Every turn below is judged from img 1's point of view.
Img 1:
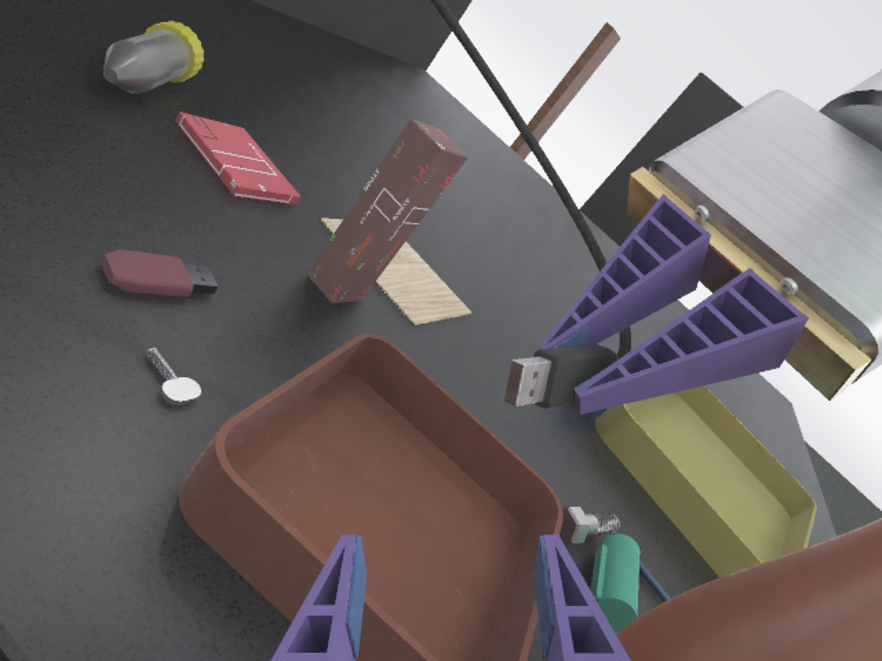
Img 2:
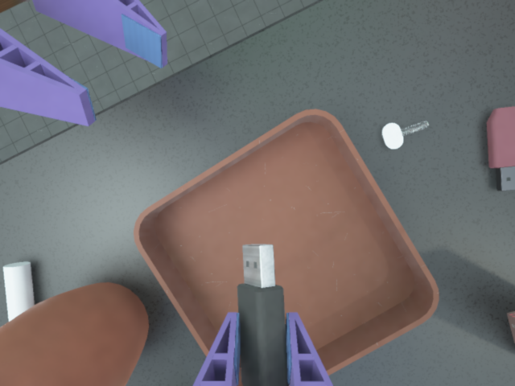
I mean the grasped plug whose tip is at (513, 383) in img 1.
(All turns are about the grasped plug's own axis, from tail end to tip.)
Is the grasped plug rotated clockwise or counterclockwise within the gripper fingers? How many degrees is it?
28° counterclockwise
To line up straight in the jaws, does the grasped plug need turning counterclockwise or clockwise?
clockwise
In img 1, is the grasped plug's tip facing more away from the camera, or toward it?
toward
